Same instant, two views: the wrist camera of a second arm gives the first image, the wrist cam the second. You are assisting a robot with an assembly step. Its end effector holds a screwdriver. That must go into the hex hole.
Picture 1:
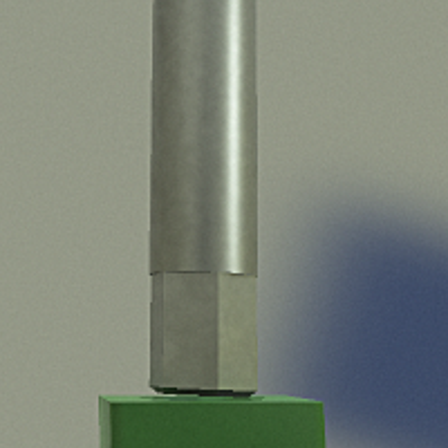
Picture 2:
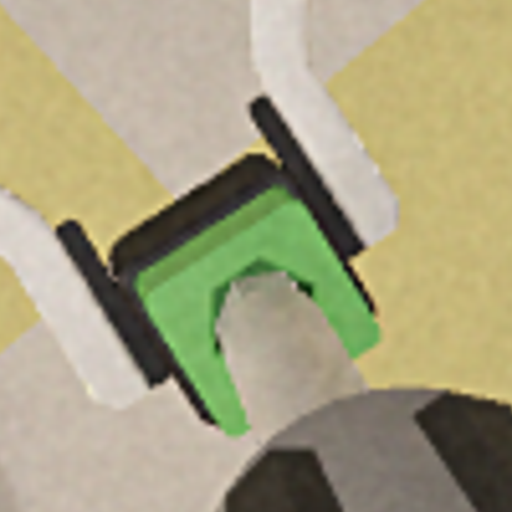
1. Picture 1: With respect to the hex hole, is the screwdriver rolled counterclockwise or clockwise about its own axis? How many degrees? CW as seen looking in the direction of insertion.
clockwise, 23°
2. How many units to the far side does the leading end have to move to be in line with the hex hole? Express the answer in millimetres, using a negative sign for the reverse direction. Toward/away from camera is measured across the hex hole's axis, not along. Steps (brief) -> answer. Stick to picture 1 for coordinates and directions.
Leading end at [202, 394], hex hole at [203, 398]
Gap along the axis ≈ 0.3 mm
Pushed straight in, it lands at [202, 398]
Its miss has a component of 0.0 px to the near side
Scale that way ≈ 0.49 px/mm
Offset = 0.0 / 0.49 = 0.0 mm
So: 0.0
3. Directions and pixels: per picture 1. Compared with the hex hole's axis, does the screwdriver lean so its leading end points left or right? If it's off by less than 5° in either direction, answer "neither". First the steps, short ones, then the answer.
Leading end at [202, 394]
30 mm back along its center line: [204, 51]
If it were straight, that would be at [191, 50]
The difference has a component of 12.2 px right
At about 11.32 px/mm, that's 12.2 / 11.32 = 1.1 mm
Its rear end leans asin(1.1 / 30) = 2° that way, so its leading end points left
So: neither
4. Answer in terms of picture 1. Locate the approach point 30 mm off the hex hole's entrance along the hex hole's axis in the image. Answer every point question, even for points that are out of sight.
[192, 53]
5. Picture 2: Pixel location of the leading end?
[265, 318]
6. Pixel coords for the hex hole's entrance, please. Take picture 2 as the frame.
[264, 319]
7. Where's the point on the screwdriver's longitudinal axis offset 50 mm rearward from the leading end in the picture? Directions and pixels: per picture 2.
[330, 449]
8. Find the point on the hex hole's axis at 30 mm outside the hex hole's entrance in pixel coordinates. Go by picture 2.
[310, 379]
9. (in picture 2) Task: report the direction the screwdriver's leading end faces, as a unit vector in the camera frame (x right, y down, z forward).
[-0.11, 0.02, 0.99]
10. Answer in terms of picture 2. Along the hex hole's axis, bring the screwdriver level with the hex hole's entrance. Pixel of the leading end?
[264, 318]
